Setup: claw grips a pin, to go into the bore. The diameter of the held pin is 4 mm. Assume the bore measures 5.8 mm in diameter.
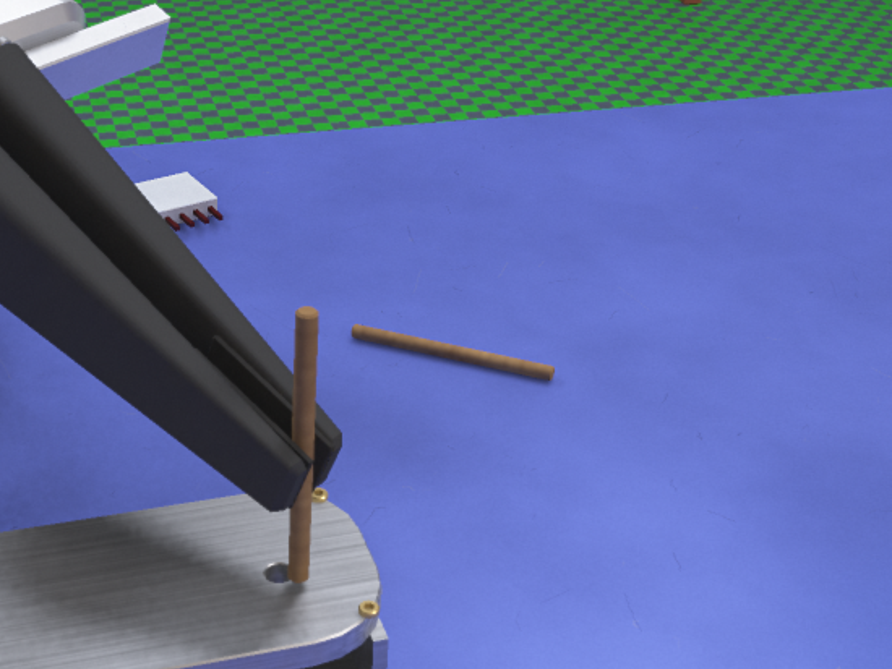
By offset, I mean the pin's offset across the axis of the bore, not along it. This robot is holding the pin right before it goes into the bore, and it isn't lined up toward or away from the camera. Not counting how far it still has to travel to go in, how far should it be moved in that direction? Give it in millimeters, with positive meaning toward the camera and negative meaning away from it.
-3.7 mm

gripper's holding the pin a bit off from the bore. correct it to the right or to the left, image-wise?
to the left

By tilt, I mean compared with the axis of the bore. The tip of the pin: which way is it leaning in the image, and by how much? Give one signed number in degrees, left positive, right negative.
1.7°

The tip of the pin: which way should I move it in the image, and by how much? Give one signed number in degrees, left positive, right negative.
-1.7°

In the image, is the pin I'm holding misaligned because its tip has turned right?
No
